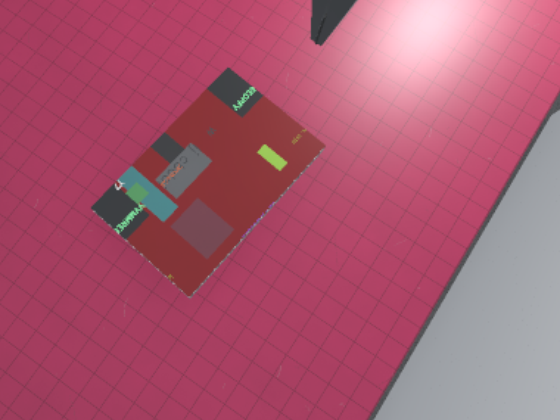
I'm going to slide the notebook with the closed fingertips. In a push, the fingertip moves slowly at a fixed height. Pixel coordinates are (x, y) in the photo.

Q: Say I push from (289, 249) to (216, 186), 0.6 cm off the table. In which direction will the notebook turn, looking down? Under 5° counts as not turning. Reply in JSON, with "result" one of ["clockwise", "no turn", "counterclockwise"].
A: {"result": "no turn"}
